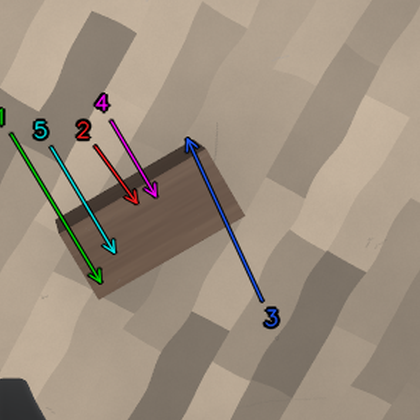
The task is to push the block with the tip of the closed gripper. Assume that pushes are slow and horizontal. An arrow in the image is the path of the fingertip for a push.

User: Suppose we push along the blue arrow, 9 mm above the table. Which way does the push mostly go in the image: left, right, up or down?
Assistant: up

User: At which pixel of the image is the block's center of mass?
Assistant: [147, 217]

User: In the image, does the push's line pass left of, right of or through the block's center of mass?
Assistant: Right of it

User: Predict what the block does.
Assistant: It slides, and turns counterclockwise by about 50° (seen from above).
